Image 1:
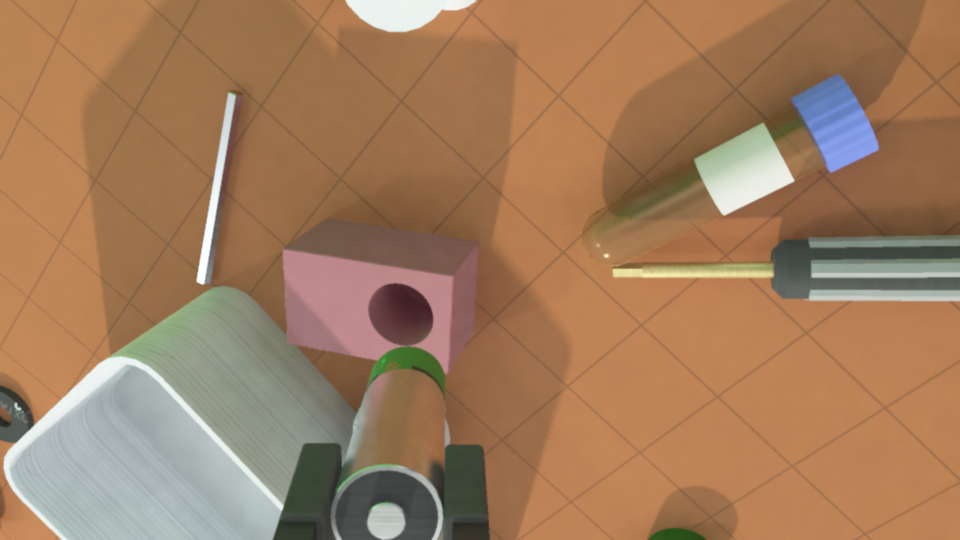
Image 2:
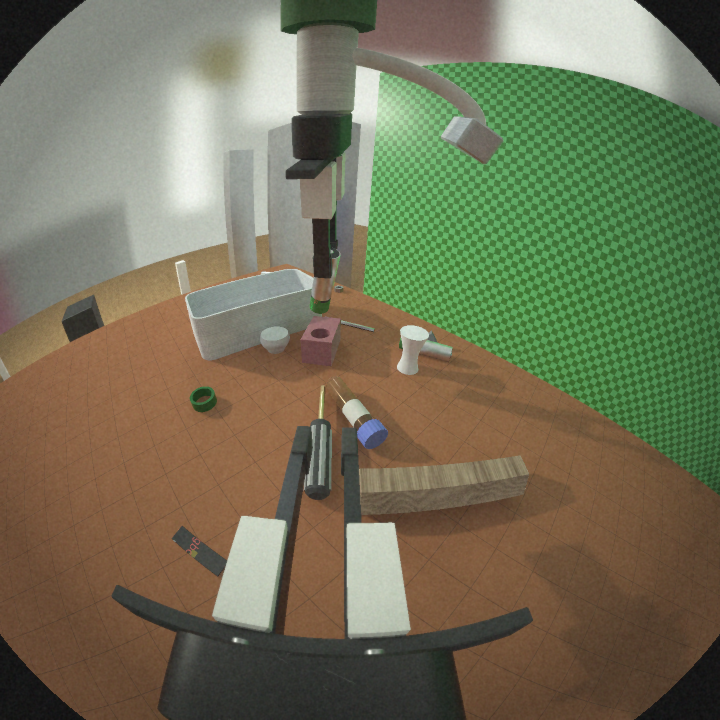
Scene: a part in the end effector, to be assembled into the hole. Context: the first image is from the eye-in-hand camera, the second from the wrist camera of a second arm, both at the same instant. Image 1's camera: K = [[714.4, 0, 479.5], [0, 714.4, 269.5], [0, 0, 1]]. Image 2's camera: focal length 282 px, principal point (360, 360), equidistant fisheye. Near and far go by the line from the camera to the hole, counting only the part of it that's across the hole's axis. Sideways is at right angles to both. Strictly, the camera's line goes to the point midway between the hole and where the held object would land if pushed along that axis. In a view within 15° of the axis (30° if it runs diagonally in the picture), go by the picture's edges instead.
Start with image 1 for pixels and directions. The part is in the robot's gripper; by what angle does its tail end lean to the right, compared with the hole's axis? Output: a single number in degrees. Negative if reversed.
7.7
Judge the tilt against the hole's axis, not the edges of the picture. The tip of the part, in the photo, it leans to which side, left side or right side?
left
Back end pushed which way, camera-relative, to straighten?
Away from the camera.
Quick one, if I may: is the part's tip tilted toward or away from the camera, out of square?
Away
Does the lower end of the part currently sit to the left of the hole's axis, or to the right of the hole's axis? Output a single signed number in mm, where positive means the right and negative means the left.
14.0
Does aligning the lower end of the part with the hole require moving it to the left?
Yes
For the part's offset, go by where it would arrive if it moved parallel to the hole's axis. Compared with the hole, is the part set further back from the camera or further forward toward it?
Further forward
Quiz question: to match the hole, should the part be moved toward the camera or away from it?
Away from it
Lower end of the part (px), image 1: (408, 381)
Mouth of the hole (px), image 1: (400, 315)
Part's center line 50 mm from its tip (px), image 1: (394, 466)
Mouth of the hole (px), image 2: (320, 333)
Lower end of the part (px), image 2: (319, 307)
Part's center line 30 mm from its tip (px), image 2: (323, 285)
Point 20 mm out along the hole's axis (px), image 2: (320, 318)
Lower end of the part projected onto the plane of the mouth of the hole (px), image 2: (319, 341)
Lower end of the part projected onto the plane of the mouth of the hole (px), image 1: (451, 315)
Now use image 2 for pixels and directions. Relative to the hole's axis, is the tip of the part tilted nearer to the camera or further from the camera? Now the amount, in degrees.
Further, 18.4°
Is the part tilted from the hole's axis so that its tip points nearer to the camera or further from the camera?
Further
